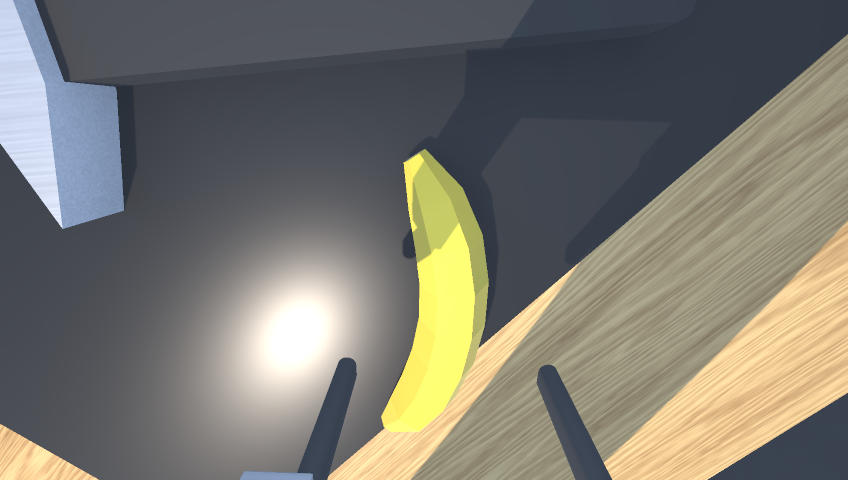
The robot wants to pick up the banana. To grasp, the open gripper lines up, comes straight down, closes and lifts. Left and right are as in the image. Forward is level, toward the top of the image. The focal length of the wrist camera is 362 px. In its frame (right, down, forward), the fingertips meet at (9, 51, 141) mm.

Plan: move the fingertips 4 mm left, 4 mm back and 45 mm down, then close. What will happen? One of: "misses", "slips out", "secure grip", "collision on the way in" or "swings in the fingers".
secure grip

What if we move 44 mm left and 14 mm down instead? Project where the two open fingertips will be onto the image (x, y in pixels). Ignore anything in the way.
(262, 345) and (425, 351)

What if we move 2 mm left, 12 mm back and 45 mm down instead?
(371, 329) and (505, 334)
